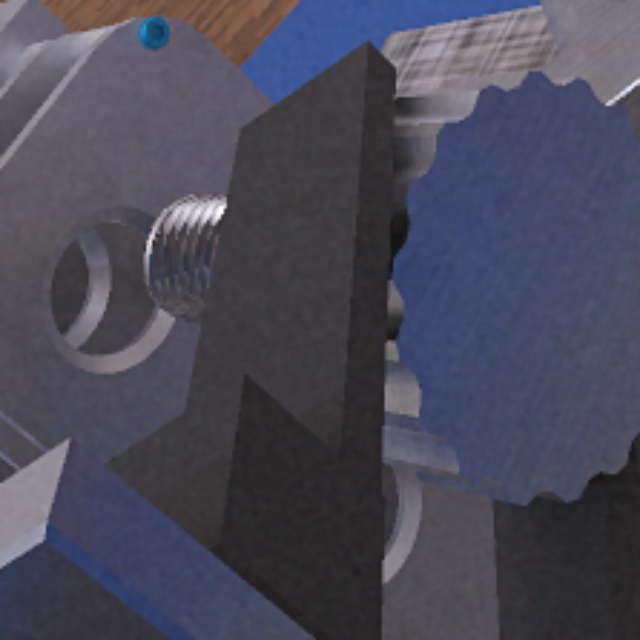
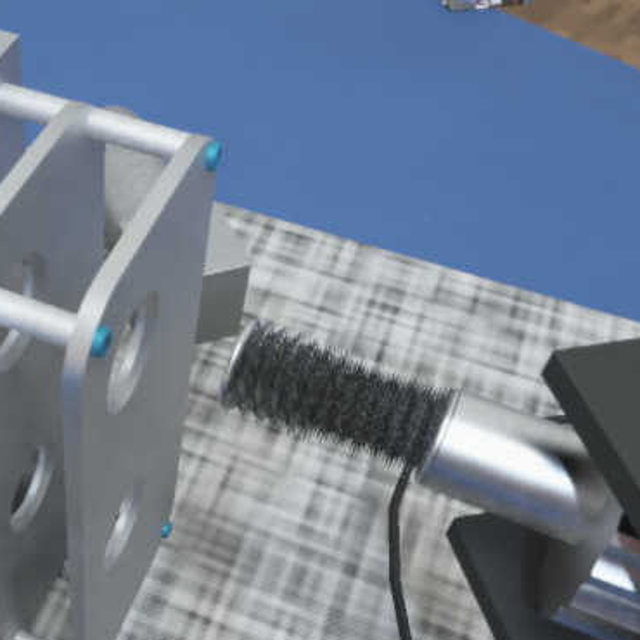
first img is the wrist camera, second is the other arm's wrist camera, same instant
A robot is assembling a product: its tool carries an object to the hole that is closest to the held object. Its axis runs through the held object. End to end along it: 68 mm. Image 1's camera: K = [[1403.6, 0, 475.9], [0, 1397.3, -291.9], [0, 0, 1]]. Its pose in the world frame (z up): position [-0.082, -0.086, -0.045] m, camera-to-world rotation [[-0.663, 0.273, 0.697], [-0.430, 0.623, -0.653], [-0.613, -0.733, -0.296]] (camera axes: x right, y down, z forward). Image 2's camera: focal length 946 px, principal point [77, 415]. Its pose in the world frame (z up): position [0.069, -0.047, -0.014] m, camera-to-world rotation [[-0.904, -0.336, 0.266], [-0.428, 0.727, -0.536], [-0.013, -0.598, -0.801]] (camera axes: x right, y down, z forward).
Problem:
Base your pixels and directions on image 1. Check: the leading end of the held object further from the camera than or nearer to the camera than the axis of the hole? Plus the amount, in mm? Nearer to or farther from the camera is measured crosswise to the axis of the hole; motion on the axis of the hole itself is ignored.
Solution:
2.8 mm further
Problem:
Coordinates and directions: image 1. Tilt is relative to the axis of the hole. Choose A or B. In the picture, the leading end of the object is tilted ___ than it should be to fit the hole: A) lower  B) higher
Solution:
B
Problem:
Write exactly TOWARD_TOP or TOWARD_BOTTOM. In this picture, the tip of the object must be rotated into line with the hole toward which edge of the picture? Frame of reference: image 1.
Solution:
TOWARD_BOTTOM
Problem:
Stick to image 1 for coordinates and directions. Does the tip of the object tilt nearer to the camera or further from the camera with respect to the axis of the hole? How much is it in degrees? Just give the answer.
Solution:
1° further
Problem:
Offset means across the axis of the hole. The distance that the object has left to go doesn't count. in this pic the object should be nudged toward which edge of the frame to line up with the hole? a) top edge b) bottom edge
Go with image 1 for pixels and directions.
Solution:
b
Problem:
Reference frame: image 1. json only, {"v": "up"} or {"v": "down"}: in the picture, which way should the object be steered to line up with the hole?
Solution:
{"v": "down"}
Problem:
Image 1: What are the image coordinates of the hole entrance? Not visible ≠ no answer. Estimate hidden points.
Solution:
[114, 288]
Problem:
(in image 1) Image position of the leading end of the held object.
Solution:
[195, 255]
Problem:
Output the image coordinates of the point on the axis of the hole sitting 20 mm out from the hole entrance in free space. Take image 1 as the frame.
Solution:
[191, 290]
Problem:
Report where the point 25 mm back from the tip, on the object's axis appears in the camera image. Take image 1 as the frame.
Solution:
[302, 262]
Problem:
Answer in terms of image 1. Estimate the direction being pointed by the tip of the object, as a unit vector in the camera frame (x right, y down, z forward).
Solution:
[-0.65, 0.25, 0.72]
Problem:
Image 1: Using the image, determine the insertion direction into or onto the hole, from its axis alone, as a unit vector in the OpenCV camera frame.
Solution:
[-0.66, 0.27, 0.70]
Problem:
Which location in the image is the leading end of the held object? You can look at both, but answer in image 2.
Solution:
[235, 361]
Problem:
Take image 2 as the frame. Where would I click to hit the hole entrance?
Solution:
[134, 352]
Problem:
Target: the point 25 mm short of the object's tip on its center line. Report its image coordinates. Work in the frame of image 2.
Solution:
[390, 418]
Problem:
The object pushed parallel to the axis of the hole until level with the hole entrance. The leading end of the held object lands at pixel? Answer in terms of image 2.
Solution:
[146, 331]
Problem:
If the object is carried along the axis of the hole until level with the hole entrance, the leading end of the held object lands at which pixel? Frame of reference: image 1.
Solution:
[136, 255]
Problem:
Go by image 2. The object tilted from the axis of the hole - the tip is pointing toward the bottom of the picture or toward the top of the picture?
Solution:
Up
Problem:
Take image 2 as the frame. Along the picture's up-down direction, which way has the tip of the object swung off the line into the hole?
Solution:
Upward
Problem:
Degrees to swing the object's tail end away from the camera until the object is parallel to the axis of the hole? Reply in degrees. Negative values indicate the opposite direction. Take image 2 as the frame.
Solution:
1
